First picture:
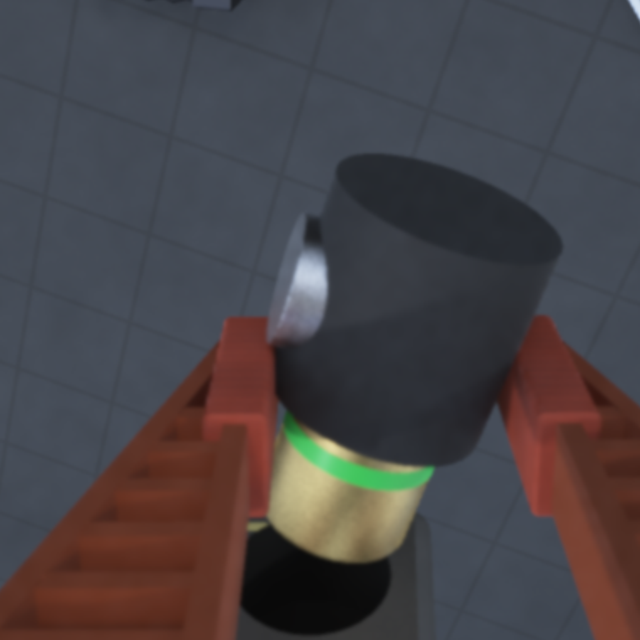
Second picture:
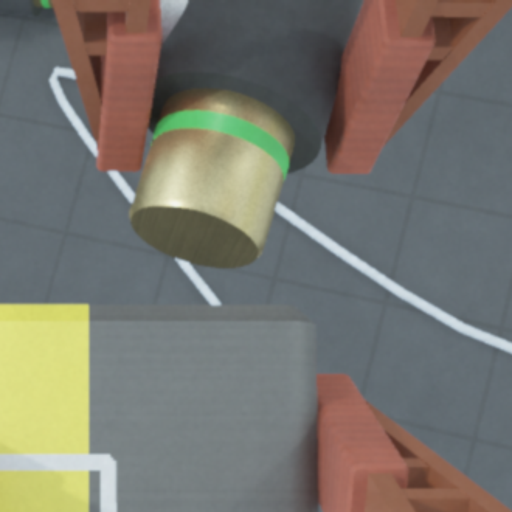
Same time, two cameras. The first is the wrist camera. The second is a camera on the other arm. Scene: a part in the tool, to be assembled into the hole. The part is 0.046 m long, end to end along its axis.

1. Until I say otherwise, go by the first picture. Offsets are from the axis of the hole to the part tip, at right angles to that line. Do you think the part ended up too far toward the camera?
Yes
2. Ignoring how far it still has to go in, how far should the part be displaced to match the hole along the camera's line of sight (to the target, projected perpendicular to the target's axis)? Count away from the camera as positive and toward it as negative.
+1.4 mm
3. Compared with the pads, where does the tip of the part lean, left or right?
Left
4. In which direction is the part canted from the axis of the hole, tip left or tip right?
Left
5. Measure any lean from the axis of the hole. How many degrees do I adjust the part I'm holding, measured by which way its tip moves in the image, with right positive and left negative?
18°
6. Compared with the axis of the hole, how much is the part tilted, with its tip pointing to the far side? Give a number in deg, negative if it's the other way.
-9
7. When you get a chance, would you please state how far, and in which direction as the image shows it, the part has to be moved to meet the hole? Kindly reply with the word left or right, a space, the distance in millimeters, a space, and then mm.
left 2.8 mm
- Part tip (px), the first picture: [330, 514]
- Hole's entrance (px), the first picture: [310, 572]
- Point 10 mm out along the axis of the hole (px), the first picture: [309, 521]
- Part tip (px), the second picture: [193, 238]
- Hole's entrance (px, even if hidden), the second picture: [173, 325]
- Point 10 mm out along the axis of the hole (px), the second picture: [173, 257]
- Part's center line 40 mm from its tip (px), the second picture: [266, 4]
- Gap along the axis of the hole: 12.6 mm
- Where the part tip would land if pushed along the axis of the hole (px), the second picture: [194, 324]
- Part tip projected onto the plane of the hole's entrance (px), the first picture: [330, 579]
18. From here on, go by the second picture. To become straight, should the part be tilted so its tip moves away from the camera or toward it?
It should be tilted so its tip moves away from the camera.
